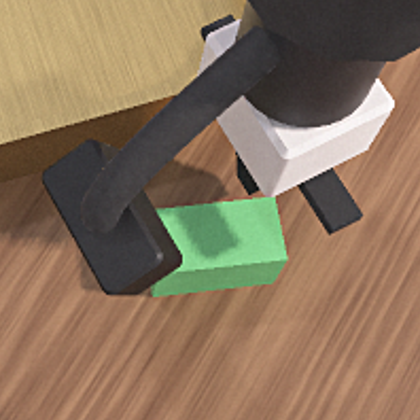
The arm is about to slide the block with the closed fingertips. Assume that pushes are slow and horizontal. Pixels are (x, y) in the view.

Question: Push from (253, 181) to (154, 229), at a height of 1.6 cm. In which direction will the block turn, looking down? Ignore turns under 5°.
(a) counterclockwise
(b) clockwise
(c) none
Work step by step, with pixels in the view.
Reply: In the view, it goes mostly left.
The center of mass is at (212, 247).
The push's line passes above the center of mass.
Pushing left, above the center of mass, turns it counterclockwise.
Answer: a
